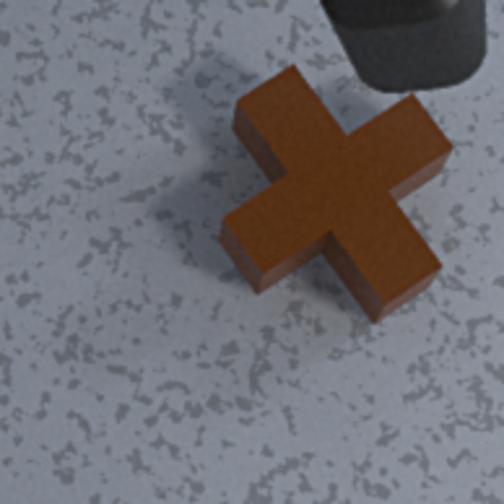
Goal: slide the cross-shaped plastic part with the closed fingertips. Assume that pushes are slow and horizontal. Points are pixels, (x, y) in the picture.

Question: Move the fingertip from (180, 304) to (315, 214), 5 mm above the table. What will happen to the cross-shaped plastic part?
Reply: It slides along with almost no turn.
